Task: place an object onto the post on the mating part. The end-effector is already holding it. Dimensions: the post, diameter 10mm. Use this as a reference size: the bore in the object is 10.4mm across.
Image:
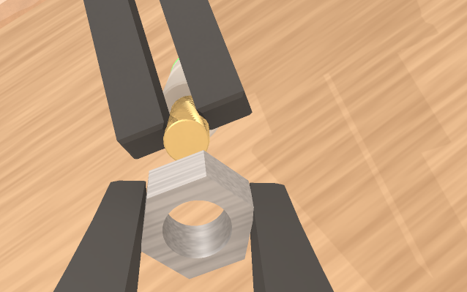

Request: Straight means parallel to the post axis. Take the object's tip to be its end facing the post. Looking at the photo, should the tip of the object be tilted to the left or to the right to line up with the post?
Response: To the right.
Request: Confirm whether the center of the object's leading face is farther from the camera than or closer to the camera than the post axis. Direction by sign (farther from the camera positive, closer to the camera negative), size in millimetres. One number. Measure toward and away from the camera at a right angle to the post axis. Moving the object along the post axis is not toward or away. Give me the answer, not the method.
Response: +2.2
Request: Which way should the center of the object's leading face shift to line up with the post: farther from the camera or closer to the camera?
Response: closer
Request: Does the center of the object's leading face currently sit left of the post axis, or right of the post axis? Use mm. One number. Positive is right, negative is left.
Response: +2.4
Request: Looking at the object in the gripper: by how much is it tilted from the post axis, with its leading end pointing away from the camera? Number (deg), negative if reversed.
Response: -10.5
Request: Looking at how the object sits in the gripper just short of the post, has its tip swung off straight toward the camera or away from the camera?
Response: Its tip has swung 10.5° toward the camera.
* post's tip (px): (186, 141)
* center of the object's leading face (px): (195, 199)
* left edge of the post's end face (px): (163, 140)
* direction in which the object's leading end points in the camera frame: [-0.08, -0.41, 0.91]
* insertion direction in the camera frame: [-0.03, -0.23, 0.97]
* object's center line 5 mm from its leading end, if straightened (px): (195, 211)
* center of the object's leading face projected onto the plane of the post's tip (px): (196, 152)
